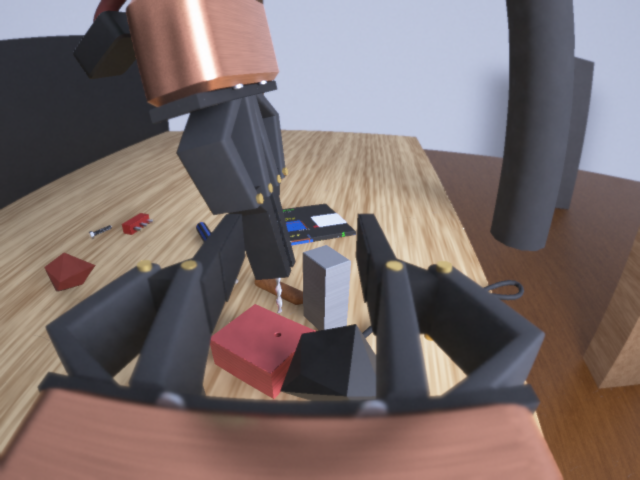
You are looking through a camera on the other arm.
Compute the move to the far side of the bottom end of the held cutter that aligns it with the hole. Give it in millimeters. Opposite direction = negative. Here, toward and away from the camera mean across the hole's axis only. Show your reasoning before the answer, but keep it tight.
Leading end at (279, 311), hole at (277, 334)
Gap along the axis ≈ 19.5 mm
Pushed straight in, it lands at (281, 335)
Its miss has a component of 1.0 px to the near side
Scale that way ≈ 1.02 px/mm
Offset = 1.0 / 1.02 = 1.0 mm
So: 1.0
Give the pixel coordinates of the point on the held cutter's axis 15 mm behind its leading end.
(278, 292)
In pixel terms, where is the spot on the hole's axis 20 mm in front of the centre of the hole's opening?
(276, 310)
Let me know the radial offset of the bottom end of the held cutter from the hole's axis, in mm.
2.4 mm
